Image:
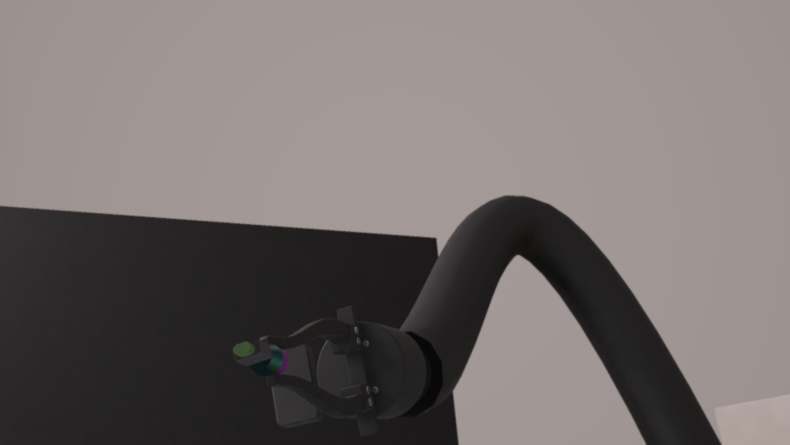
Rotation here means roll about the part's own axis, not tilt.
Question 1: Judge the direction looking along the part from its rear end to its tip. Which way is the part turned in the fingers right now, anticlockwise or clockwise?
clockwise
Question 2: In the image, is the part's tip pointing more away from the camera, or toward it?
toward
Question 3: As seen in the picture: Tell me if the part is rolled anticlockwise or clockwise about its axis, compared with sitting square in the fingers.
anticlockwise
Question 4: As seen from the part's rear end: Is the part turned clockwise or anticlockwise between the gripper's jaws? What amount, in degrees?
clockwise, 6°
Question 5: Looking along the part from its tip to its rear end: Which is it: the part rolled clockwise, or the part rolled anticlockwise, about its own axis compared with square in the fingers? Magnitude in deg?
anticlockwise, 6°
